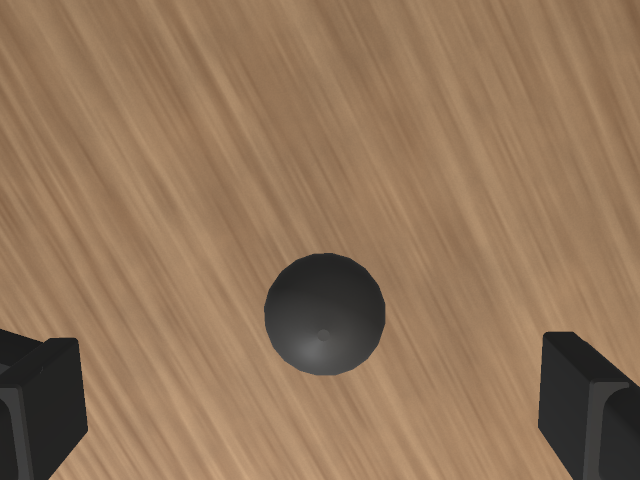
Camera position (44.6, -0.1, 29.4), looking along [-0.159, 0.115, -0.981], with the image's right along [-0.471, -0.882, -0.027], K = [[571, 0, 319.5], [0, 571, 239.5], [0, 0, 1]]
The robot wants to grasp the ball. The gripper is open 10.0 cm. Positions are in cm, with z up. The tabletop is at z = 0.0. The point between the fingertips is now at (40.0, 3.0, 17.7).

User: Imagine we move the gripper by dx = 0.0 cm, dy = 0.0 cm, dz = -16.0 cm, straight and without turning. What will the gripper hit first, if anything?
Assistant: Nothing

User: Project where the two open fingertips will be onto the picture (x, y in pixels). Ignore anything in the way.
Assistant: (223, 242) and (425, 239)

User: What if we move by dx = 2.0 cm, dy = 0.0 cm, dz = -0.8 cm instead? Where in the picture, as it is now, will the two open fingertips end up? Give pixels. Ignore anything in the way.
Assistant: (52, 296) and (489, 290)
